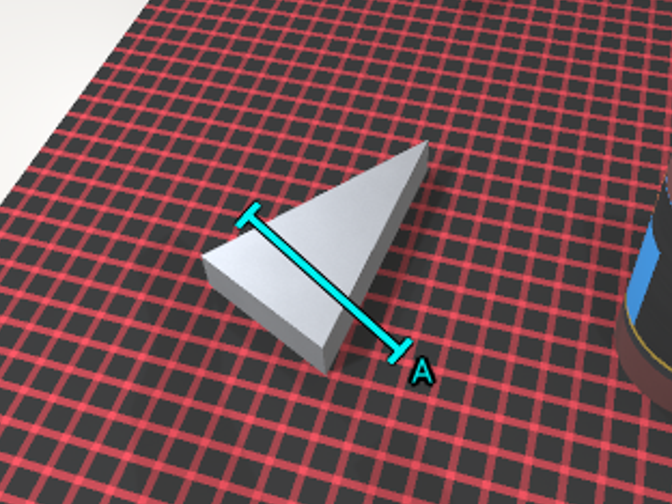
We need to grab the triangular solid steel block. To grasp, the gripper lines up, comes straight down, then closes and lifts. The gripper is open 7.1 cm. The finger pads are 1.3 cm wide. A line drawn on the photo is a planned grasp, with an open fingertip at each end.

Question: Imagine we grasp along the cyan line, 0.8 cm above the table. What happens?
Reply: It's held firmly, and lifts cleanly.
